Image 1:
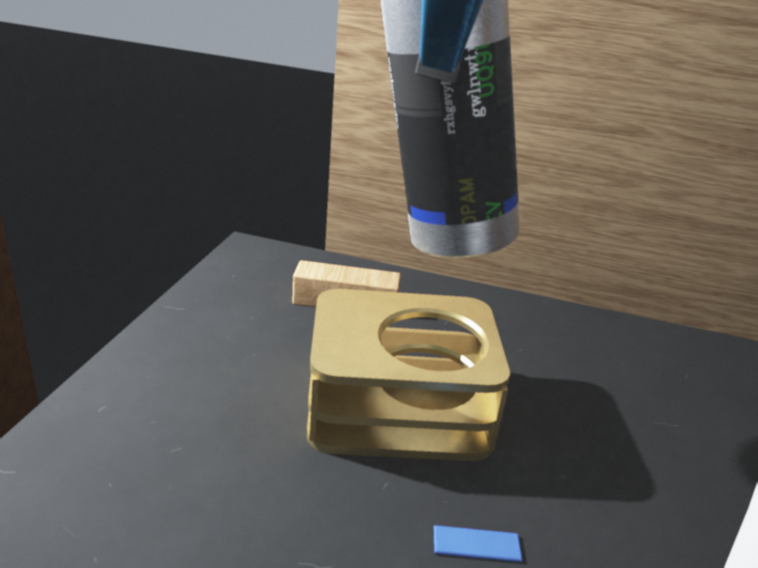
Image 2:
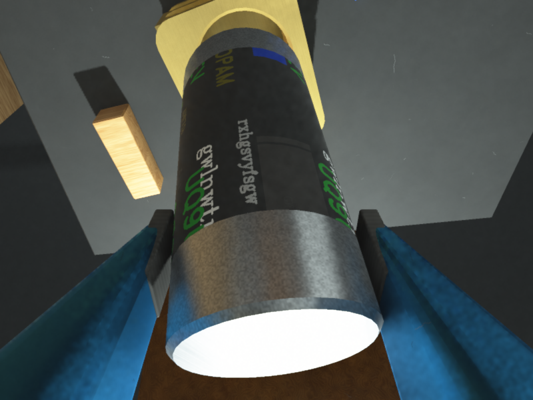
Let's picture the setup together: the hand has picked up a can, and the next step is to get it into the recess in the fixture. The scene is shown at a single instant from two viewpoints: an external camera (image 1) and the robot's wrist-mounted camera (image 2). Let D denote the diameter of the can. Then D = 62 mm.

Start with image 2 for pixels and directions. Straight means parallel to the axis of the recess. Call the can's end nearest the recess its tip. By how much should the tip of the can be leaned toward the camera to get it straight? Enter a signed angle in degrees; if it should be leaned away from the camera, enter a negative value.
-13°
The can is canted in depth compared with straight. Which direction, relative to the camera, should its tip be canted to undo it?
Away from the camera
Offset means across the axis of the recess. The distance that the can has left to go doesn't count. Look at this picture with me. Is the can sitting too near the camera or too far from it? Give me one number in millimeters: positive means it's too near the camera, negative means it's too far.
+9.5 mm
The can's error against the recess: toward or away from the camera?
Toward
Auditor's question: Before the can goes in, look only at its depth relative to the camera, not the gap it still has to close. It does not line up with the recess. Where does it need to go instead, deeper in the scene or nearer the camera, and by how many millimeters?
Deeper in the scene, 9.5 mm
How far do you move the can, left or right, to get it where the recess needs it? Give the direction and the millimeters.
3.3 mm right
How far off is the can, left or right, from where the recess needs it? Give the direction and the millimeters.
3.3 mm left
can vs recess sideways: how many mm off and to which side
3.3 mm, left
